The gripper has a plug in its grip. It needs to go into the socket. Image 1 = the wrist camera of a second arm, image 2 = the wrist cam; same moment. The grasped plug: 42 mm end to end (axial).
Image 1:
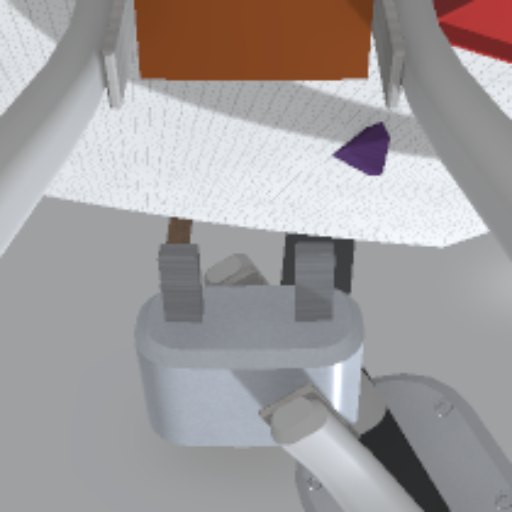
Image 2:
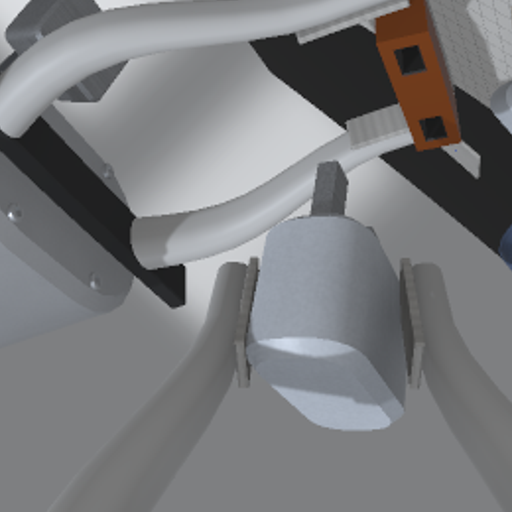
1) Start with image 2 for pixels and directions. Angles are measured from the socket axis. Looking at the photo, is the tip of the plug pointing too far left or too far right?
It's pointing too far right.
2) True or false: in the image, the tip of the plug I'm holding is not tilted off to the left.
True
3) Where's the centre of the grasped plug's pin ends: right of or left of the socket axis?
Left
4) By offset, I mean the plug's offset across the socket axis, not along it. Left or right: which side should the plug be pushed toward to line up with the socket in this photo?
right
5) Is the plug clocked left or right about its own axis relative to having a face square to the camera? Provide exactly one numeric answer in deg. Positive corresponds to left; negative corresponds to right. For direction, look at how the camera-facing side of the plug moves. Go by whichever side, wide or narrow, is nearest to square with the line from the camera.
+22.5
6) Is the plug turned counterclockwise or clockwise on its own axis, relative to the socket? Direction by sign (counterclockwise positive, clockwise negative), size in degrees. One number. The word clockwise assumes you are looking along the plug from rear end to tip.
+0.5
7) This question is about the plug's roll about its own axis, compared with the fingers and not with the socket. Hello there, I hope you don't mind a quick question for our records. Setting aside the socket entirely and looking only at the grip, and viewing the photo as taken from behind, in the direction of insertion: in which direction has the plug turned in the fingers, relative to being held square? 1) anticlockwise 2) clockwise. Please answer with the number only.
1
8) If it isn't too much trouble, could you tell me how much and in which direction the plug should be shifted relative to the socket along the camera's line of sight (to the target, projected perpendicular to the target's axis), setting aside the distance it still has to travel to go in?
5 mm toward the camera
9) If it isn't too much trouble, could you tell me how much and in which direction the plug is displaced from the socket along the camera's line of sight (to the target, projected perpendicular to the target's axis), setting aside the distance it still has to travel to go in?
5 mm away from the camera
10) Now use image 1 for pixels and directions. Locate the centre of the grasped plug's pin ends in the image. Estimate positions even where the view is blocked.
[246, 249]
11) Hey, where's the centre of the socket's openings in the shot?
[253, 61]
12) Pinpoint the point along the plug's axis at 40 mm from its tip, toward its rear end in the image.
[252, 404]
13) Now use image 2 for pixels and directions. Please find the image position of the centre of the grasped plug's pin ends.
[351, 203]
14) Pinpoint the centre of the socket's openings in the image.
[422, 96]
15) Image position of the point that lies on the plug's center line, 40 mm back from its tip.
[330, 386]
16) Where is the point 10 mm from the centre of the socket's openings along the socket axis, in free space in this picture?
[425, 128]
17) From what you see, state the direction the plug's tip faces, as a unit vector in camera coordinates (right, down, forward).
[0.12, -0.86, 0.51]
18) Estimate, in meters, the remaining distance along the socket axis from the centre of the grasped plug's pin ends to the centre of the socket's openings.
0.026 m
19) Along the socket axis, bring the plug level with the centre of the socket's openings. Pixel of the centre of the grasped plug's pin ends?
[351, 116]
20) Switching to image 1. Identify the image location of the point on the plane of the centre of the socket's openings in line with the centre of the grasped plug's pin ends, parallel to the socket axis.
[245, 123]
